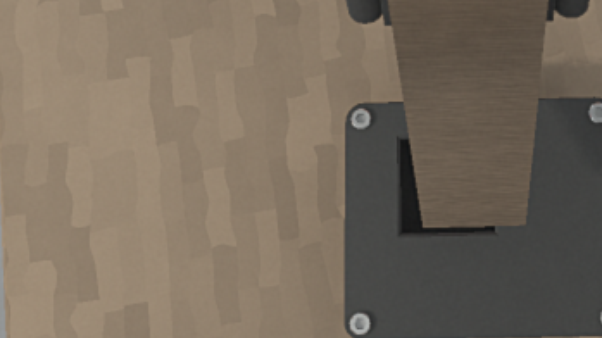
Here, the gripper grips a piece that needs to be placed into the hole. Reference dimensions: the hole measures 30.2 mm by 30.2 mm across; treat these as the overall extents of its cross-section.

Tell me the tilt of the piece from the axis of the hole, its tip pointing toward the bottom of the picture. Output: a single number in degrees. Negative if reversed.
21

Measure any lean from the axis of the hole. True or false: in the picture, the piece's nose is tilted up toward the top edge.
False

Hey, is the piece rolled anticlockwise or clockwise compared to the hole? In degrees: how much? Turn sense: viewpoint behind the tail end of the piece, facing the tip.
0°

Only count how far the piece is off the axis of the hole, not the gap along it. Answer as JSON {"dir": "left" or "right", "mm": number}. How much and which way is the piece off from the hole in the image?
{"dir": "right", "mm": 8.4}

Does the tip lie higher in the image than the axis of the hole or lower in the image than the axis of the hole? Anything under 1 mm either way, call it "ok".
ok

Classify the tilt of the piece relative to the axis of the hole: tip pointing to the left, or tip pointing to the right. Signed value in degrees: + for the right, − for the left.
1
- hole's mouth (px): (446, 184)
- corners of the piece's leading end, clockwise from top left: (427, 139), (516, 136), (521, 223), (427, 225)
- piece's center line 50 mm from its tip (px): (470, 96)
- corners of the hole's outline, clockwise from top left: (400, 138), (492, 136), (495, 231), (400, 234)
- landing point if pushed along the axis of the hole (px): (472, 184)
